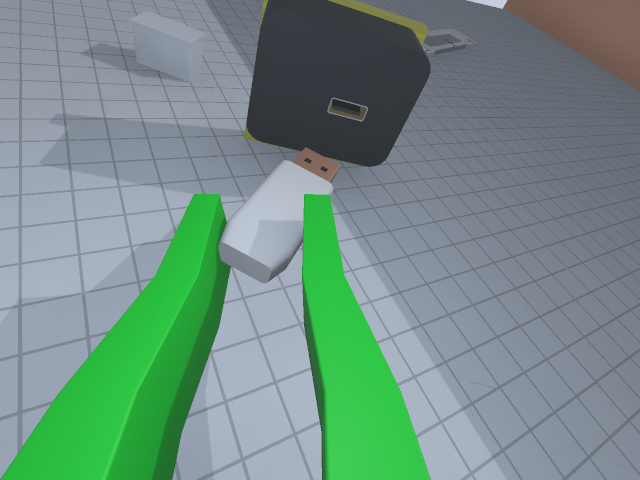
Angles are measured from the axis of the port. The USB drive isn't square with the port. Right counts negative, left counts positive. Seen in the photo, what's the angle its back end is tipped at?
21.4°
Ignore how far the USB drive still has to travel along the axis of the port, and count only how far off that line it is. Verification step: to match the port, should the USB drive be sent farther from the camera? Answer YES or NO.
NO
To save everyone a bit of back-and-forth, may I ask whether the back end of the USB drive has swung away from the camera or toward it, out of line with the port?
Toward
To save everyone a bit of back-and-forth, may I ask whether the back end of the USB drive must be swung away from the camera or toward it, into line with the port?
Away
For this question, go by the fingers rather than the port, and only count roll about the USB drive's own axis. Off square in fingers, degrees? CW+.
+18.2°
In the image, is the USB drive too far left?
Yes
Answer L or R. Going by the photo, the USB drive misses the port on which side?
L
